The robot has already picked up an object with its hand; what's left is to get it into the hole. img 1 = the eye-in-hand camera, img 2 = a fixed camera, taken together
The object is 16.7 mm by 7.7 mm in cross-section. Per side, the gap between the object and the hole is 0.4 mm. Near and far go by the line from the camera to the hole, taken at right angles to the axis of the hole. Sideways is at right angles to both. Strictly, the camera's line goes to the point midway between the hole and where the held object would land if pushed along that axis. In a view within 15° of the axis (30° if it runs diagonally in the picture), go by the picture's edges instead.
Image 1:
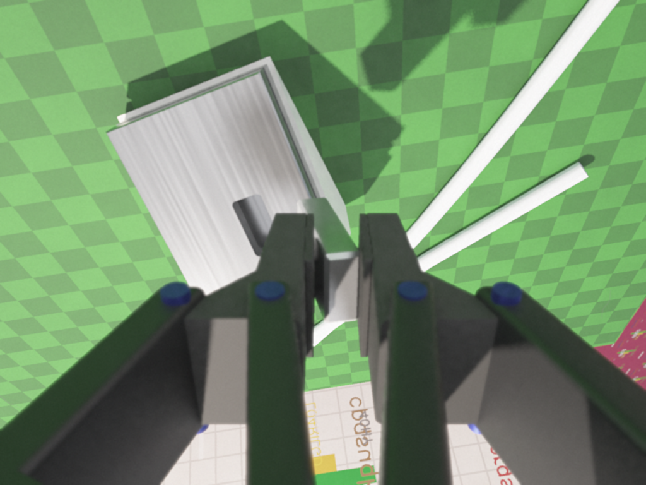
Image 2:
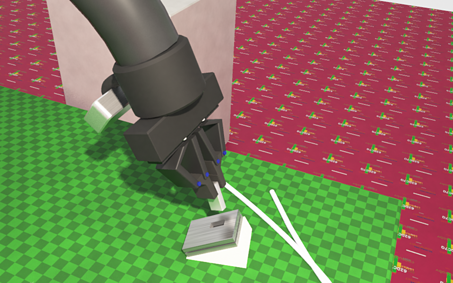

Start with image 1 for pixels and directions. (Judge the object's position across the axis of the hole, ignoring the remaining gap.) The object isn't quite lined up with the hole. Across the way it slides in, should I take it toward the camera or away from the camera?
away

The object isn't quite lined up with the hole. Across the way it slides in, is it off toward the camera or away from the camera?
toward

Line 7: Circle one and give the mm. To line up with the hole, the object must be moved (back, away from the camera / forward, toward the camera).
Back, away from the camera, 7 mm

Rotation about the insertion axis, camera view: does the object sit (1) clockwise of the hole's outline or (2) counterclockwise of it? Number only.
1

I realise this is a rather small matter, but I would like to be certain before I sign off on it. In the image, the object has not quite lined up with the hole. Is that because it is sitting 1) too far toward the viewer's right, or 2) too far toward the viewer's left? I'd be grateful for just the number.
1

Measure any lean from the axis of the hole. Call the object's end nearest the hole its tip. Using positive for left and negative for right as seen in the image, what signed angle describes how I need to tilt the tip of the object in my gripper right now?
-15°

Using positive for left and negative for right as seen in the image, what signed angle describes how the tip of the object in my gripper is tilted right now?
15°
